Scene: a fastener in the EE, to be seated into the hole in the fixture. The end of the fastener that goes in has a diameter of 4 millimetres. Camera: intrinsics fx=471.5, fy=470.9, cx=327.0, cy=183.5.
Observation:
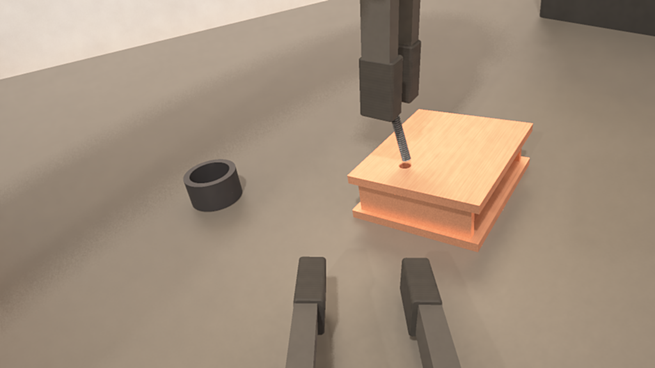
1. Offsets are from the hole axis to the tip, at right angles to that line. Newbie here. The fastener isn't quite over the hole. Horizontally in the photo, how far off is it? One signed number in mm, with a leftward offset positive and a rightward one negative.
-0.8 mm
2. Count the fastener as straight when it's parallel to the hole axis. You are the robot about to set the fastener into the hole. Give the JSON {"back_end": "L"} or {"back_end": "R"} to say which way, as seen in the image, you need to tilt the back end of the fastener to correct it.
{"back_end": "R"}
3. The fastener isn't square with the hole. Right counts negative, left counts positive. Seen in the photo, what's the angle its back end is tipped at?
10.5°
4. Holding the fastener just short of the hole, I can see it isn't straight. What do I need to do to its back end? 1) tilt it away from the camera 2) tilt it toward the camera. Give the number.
2
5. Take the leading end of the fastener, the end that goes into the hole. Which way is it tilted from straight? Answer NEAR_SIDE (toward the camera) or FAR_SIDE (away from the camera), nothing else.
NEAR_SIDE
